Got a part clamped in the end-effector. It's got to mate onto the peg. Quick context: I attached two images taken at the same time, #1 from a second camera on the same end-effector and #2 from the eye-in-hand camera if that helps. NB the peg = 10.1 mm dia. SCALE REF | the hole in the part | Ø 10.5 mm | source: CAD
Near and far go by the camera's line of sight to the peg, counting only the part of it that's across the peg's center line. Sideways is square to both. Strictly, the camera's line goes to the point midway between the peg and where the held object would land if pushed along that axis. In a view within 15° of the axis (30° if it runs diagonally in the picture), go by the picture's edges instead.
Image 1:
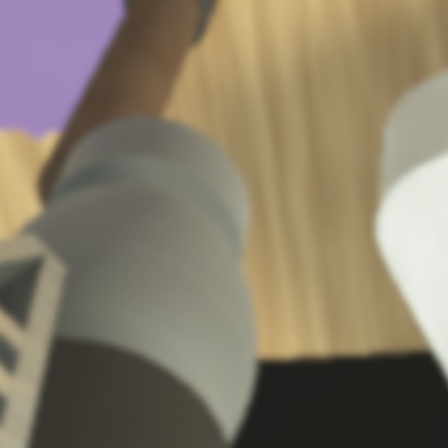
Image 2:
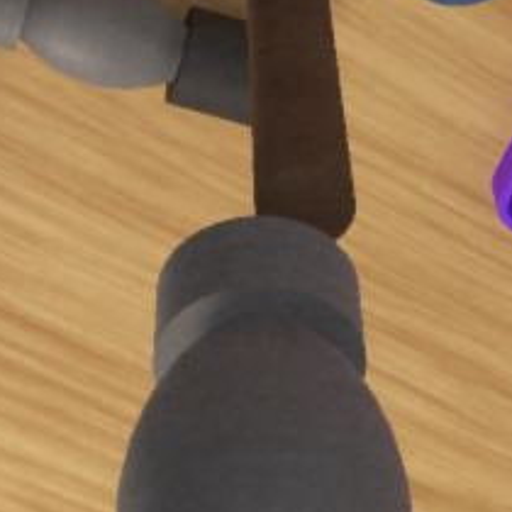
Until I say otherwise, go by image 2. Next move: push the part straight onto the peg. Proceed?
No. Tilt the part's tail end 3 degrees nearer to the camera, pivoting on its leading end. Shift the part 5.3 mm to the right and 7.3 mm nearer to the camera. Then guide it straight on.
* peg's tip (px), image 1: (82, 194)
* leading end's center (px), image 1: (155, 205)
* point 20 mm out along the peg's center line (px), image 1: (40, 285)
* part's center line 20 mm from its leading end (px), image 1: (130, 294)
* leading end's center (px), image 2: (257, 294)
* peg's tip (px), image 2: (305, 208)
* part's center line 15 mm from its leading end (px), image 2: (260, 399)
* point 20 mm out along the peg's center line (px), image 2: (315, 335)
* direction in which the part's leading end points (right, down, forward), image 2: [0.01, -0.69, 0.72]
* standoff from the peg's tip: 3.9 mm
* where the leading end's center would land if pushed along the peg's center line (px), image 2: (256, 270)
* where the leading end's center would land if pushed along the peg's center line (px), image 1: (161, 189)
